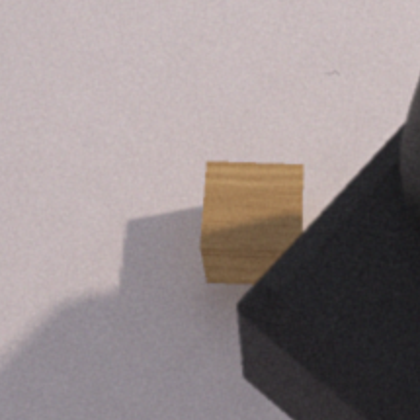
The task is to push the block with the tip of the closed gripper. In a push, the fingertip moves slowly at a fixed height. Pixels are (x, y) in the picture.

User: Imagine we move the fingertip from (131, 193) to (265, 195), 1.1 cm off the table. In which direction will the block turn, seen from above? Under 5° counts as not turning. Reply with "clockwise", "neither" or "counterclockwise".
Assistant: clockwise

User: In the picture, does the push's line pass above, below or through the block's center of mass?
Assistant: Above it

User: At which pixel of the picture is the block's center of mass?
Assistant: (253, 225)

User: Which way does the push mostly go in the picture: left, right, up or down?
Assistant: right
